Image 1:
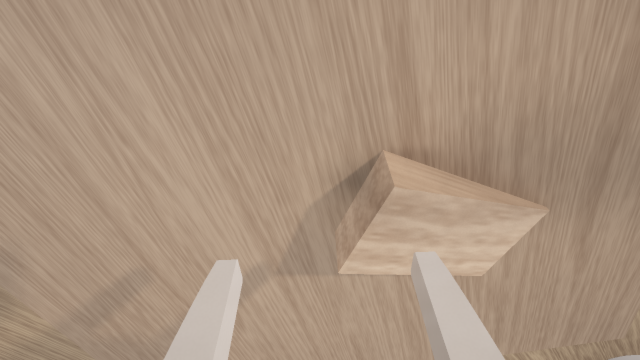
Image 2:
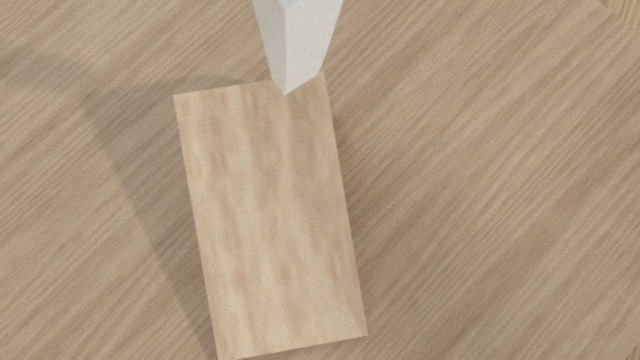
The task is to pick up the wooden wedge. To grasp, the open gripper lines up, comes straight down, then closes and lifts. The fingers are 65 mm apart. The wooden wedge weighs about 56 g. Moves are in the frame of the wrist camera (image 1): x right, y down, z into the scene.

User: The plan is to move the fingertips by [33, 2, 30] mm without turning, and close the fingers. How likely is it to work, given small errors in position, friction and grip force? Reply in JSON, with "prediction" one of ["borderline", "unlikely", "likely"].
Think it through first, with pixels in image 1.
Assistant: Open fingertips: [325, 256] and [465, 250]
Their height above the table: 32 mm
Way in: clear.
Between the pads: nothing. They close 3 mm short of it.
Answer: {"prediction": "unlikely"}

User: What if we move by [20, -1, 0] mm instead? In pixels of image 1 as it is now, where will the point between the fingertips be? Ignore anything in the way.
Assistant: [379, 263]

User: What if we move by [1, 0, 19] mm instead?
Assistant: [327, 254]
